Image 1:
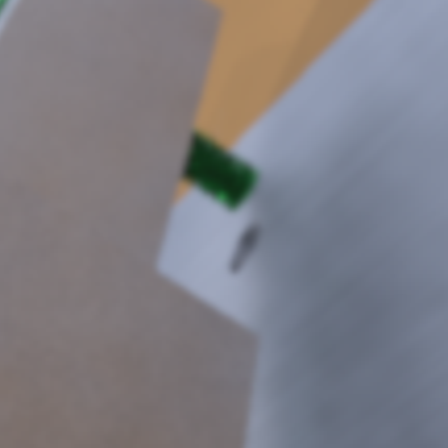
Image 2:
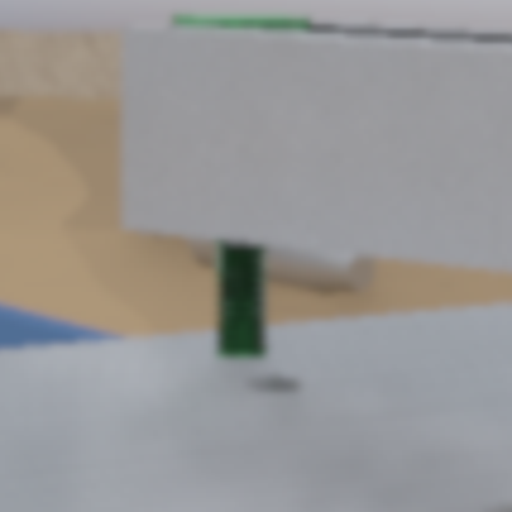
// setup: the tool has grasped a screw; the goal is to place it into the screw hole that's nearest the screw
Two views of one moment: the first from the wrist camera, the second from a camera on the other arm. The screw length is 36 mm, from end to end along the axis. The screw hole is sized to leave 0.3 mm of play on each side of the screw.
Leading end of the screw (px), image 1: (246, 191)
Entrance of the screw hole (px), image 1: (245, 245)
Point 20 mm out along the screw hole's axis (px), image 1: (87, 163)
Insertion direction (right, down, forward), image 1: [0.84, 0.49, 0.23]
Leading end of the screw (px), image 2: (241, 355)
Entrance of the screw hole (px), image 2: (273, 384)
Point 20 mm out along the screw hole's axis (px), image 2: (279, 196)
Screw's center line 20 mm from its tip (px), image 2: (242, 166)
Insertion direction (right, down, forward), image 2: [-0.06, 0.97, 0.25]
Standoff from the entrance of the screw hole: 1.5 mm
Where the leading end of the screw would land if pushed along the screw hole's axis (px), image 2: (241, 368)
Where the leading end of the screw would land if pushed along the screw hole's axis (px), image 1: (257, 197)
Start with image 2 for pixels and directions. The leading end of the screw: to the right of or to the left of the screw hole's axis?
Left
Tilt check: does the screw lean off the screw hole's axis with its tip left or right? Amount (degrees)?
1 deg right
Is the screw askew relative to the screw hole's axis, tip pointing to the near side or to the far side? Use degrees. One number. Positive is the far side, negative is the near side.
-6
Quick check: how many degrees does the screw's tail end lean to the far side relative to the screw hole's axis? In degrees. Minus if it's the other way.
+6
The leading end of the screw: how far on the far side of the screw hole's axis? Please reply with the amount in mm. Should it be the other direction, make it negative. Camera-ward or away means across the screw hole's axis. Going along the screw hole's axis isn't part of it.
+6.1
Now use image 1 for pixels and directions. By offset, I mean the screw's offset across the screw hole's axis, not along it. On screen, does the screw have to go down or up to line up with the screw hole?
Down
